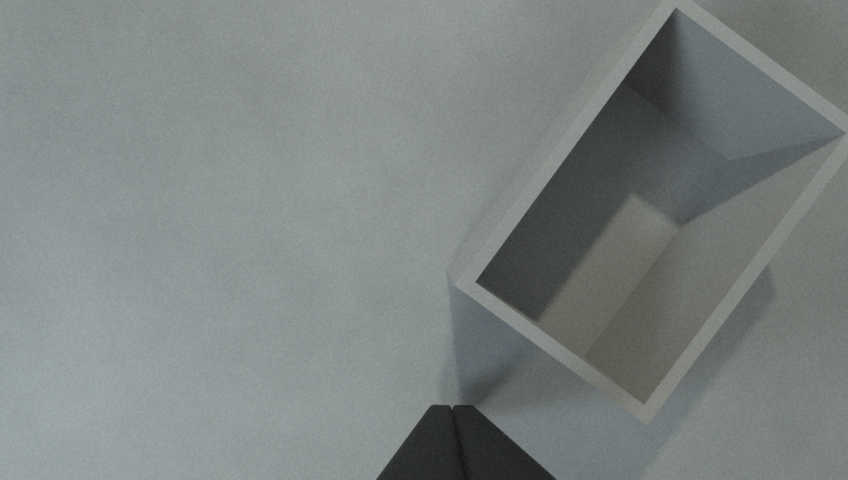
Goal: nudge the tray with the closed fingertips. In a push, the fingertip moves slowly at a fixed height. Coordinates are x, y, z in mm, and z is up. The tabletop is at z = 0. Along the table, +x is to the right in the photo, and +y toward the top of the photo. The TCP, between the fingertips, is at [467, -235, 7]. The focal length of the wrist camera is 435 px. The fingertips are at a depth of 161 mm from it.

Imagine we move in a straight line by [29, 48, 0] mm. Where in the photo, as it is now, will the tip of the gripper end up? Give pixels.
[531, 287]

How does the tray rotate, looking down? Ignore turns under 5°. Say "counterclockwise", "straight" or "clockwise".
straight

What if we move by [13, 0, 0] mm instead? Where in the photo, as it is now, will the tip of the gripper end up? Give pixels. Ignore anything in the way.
[486, 418]

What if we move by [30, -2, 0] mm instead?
[532, 423]

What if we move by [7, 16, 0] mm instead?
[471, 376]
